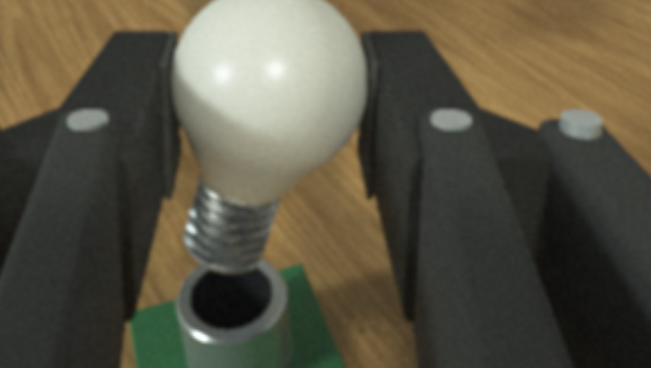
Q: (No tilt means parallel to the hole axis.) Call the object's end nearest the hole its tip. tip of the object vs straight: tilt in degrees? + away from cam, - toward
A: -6°
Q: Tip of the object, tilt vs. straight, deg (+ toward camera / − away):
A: 6°
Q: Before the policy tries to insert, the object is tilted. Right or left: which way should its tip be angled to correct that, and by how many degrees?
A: Right, 20 degrees
